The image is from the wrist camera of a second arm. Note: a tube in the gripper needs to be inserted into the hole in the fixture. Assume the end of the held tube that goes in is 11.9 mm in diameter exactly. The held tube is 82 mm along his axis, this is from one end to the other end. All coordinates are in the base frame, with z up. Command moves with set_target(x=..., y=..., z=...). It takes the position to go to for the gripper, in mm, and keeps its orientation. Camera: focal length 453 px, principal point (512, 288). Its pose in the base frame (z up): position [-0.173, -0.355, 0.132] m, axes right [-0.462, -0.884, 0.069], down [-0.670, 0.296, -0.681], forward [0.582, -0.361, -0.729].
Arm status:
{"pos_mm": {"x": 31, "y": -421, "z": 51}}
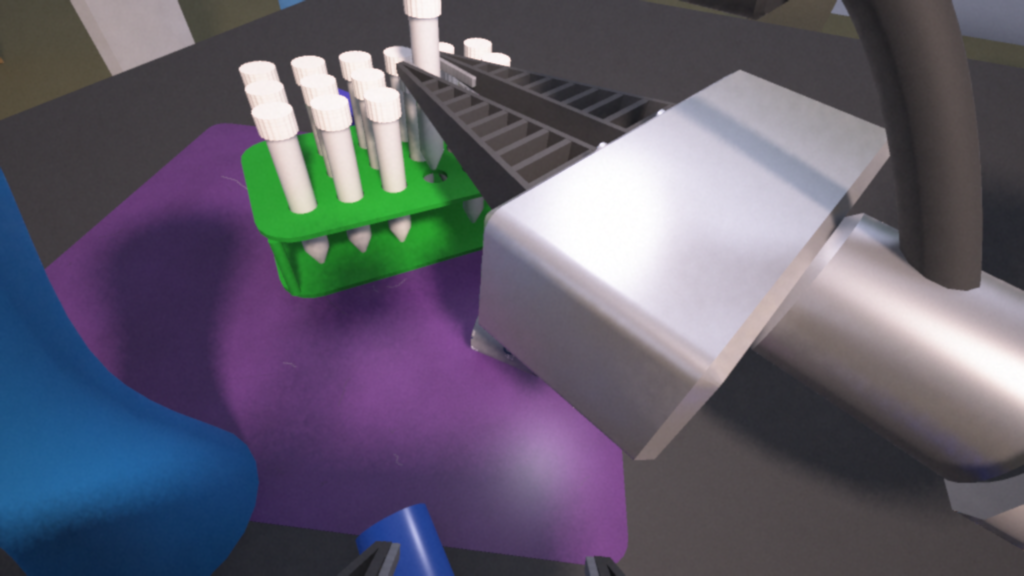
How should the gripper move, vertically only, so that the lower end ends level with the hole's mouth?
set_target(x=31, y=-421, z=51)
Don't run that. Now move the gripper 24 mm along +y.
set_target(x=31, y=-397, z=51)
